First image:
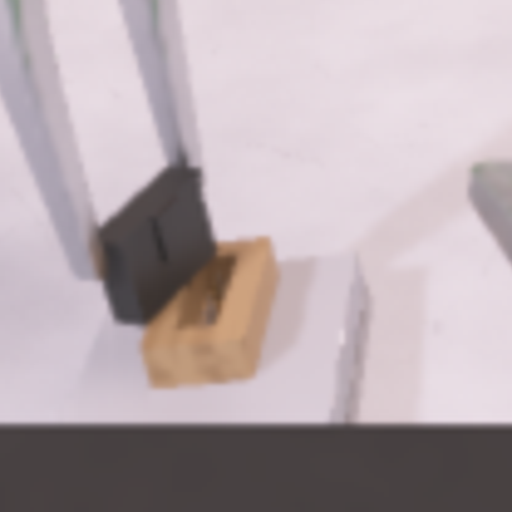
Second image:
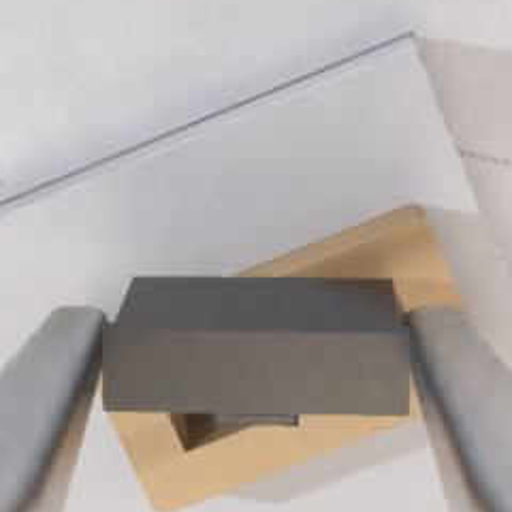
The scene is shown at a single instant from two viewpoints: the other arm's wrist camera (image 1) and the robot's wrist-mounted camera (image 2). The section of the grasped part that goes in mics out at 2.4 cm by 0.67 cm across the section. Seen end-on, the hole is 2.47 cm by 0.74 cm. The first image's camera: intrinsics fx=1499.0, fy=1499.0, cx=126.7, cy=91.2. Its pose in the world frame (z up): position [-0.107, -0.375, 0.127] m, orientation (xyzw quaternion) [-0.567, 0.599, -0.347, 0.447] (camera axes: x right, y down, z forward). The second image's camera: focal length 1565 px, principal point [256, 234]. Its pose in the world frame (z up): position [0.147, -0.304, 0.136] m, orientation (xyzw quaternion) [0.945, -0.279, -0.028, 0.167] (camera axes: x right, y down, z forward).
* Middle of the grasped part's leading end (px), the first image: [168, 287]
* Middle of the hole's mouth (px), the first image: [207, 289]
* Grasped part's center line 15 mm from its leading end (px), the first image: [147, 213]
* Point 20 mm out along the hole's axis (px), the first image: [181, 186]
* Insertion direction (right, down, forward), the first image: [0.24, 0.91, 0.33]
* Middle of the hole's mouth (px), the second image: [289, 372]
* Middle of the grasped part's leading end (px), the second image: [262, 310]
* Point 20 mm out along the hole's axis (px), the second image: [294, 450]
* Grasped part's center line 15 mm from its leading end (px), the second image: [256, 365]
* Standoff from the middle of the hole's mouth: 1.2 mm
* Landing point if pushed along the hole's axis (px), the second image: [262, 307]
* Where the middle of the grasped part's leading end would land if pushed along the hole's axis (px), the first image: [169, 293]
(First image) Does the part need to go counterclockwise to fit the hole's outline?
Yes
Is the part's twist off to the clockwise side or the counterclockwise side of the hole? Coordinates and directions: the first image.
clockwise
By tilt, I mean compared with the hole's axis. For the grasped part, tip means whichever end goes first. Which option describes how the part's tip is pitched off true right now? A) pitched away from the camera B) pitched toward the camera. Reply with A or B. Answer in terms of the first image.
A
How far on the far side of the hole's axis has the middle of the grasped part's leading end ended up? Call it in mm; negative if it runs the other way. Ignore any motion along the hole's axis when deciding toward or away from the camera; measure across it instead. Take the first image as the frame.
2.2
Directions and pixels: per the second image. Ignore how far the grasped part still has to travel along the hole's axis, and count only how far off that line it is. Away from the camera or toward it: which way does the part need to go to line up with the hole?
away
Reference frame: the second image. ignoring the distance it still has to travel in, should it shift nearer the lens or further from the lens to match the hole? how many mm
further from the lens, 6.5 mm
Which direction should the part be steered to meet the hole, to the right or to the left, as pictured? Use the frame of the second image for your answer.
It should be steered to the right.
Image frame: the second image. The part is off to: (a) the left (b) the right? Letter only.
a
